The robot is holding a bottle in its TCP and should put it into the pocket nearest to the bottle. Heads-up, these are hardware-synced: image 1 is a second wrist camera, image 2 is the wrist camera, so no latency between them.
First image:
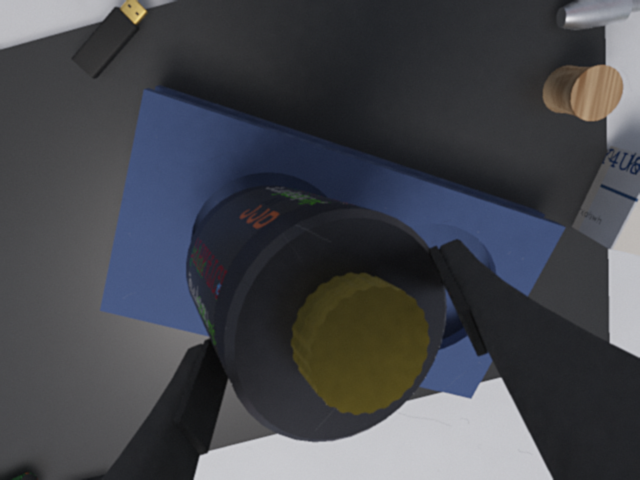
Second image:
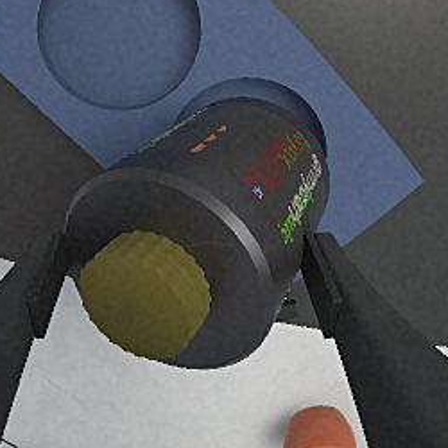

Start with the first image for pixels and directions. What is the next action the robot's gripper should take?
Swing the bottle's tail end 17.3° left and 11.5° to the far side, pivoting on its leading end. Then push it straight in.
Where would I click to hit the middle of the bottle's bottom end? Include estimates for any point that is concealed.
x=266, y=264
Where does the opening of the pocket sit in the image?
x=270, y=248
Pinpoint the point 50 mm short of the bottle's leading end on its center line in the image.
x=313, y=303
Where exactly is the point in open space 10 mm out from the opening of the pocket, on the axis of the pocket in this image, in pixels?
x=269, y=258
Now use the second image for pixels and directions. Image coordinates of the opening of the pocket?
x=247, y=156
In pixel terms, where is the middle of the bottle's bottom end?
x=249, y=176
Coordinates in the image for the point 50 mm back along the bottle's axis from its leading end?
x=195, y=239
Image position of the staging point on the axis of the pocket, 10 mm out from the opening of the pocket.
x=248, y=165
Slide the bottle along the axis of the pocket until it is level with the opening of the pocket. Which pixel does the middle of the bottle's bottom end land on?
x=248, y=158
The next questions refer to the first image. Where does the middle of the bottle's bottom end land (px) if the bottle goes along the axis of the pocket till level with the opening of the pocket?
x=268, y=247
